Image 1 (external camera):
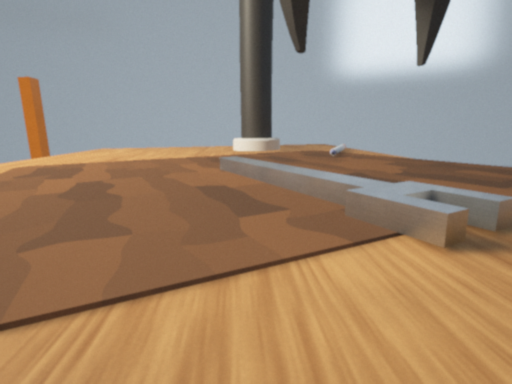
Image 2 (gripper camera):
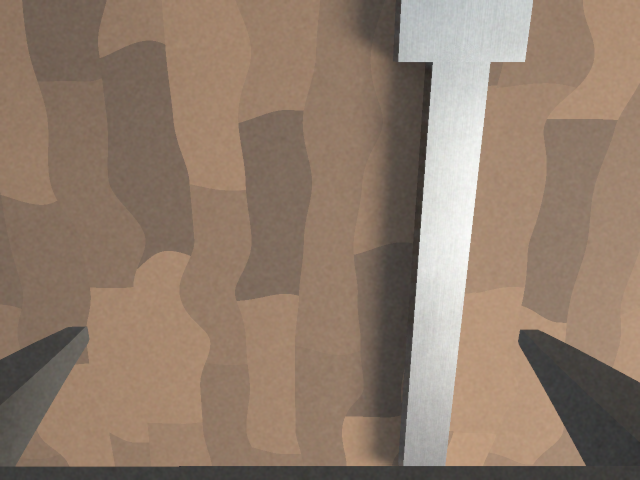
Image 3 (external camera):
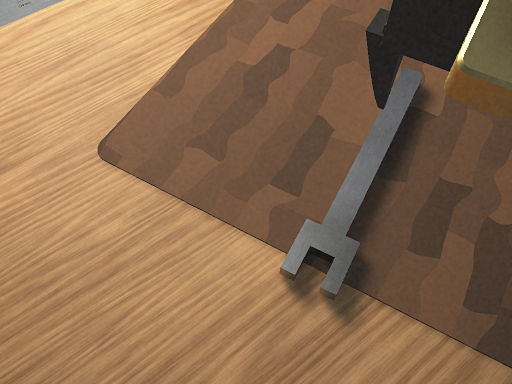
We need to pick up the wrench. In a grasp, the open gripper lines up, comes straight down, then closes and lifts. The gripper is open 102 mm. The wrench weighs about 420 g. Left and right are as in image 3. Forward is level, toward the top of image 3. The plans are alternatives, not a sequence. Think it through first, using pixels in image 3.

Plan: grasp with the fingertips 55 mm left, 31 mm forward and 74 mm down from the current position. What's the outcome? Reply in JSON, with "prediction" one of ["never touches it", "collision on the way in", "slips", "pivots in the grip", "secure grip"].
Open fingertips: (290, 141) and (410, 193)
Their height above the table: 7 mm
Way in: clear.
The fingers overlap it by 4 mm from their tips.
Width at the pads: 18 mm
Once gripped, the pads press on it head-on.
Weight: about 420 g
Center of mass: (362, 174), 1 mm horizontally from the middle of where it's gripped
The pads can hold that.
Answer: {"prediction": "secure grip"}

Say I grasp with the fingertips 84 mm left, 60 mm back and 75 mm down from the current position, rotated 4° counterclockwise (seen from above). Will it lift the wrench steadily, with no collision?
Open fingertips: (253, 245) and (391, 305)
Their height above the table: 6 mm
Way in: clear.
The fingers overlap it by 5 mm from their tips.
Width at the pads: 41 mm
Once gripped, the pads press on it head-on.
Weight: about 420 g
Center of mass: (362, 174), 93 mm horizontally from the middle of where it's gripped
That's more twist than the pads can resist.
Answer: No
